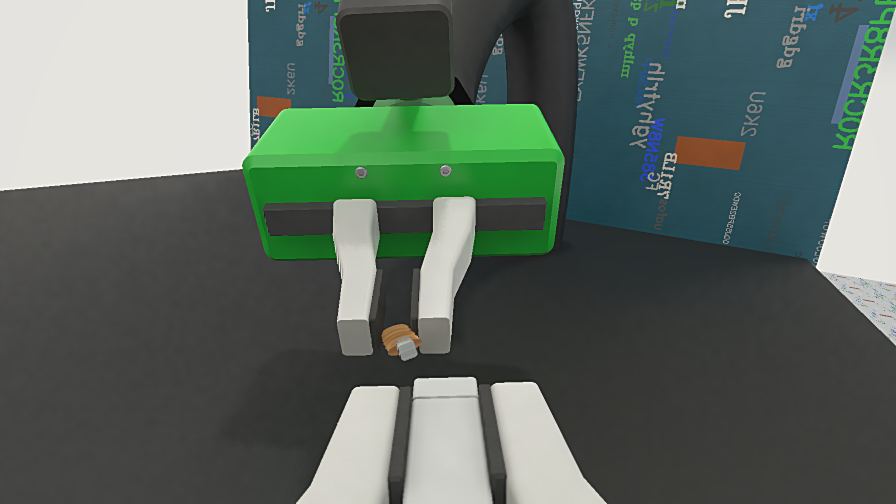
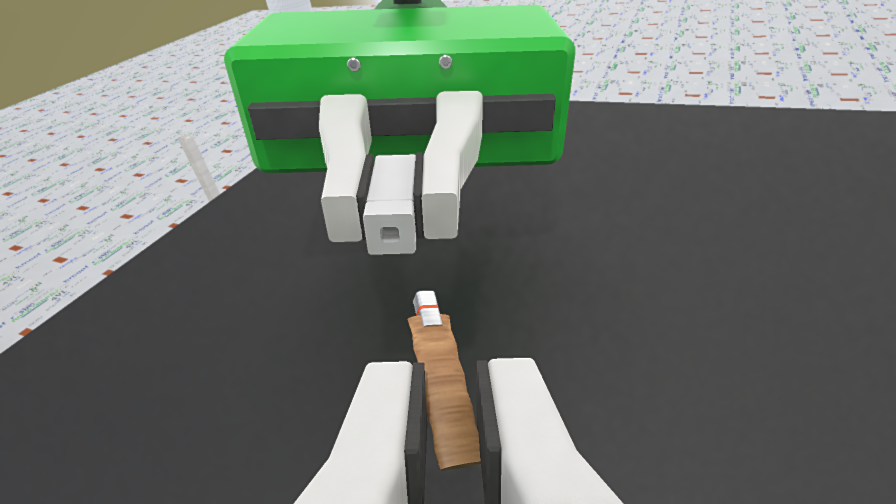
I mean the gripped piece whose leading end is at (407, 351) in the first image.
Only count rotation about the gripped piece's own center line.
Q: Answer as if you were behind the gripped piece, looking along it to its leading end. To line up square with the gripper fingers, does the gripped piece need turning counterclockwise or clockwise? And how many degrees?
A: 17.1 degrees counterclockwise
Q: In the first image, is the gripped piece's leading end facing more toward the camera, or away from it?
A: Toward
